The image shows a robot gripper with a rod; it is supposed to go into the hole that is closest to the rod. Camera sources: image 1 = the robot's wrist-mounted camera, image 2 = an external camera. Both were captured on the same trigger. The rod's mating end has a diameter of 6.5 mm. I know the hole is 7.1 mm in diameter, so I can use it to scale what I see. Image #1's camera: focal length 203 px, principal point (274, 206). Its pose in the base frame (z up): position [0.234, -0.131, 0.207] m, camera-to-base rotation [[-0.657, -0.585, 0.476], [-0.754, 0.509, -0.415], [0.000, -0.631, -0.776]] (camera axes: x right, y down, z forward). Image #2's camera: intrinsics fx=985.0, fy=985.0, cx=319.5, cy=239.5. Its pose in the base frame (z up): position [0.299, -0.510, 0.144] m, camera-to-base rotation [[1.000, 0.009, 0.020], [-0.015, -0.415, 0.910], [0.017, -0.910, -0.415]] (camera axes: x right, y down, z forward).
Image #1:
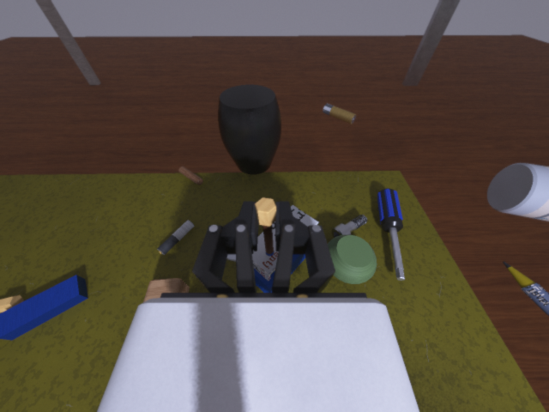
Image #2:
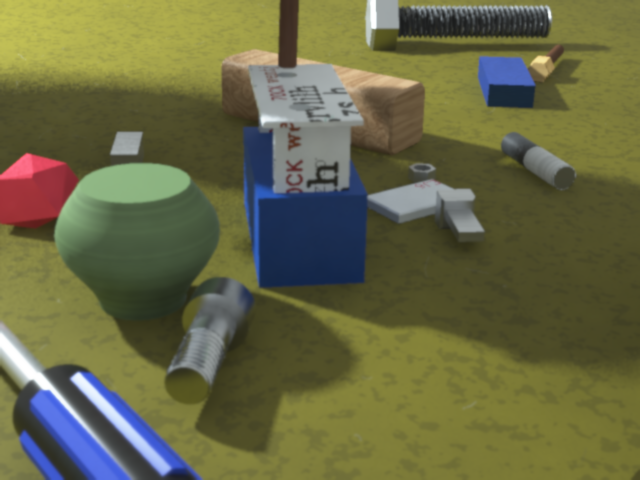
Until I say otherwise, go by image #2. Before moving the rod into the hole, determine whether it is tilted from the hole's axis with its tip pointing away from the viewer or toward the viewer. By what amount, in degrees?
0 degrees

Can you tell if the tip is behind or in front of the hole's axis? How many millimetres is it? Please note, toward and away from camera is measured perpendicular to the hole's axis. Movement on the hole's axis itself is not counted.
behind, 0.2 mm

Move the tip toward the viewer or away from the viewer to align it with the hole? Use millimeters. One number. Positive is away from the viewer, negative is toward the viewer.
-0.2
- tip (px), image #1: (269, 250)
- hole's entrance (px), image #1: (269, 252)
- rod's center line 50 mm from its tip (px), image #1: (266, 211)
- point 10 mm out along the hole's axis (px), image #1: (269, 246)
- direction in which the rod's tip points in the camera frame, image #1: [0.02, 0.65, 0.76]
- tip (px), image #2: (287, 66)
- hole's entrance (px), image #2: (287, 74)
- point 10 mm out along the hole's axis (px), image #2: (287, 46)
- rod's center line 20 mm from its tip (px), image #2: (289, 7)
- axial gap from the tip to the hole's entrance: 2.9 mm
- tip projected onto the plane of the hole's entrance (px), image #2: (287, 74)
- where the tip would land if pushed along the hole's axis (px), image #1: (269, 252)
